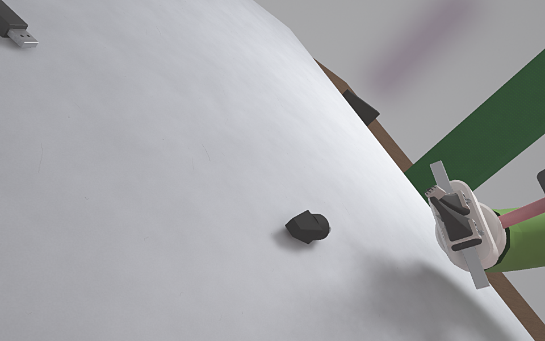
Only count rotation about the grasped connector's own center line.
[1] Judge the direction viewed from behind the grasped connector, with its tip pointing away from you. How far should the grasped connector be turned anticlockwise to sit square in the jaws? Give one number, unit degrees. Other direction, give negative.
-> 19
